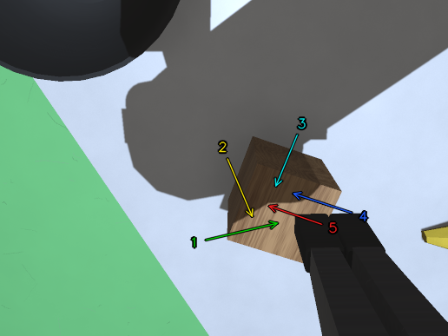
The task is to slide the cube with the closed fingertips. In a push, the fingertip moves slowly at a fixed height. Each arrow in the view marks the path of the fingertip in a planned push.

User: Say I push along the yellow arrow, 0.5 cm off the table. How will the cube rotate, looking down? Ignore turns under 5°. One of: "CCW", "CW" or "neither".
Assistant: CCW
